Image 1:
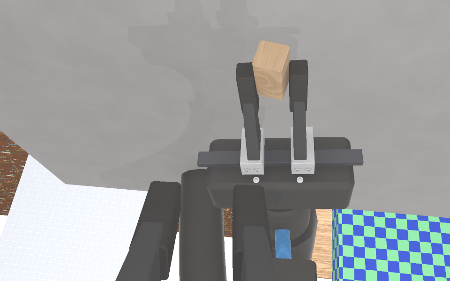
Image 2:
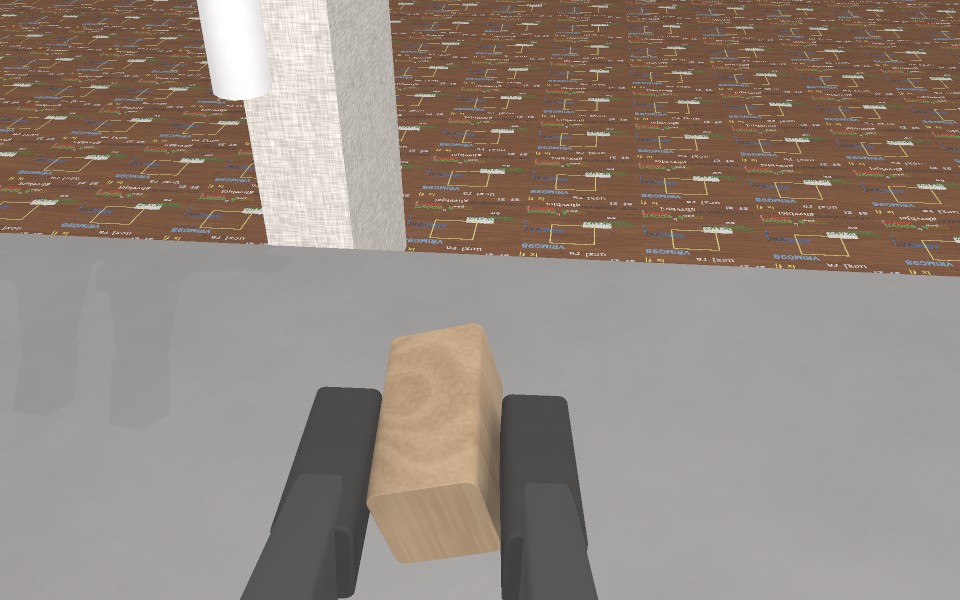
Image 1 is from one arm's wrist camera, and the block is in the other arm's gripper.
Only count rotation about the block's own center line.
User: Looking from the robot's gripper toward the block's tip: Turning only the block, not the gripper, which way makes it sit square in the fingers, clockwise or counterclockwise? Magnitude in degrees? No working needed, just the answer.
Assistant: Clockwise, 17°
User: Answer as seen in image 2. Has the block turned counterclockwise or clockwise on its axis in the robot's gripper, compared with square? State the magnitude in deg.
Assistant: Counterclockwise, 17°
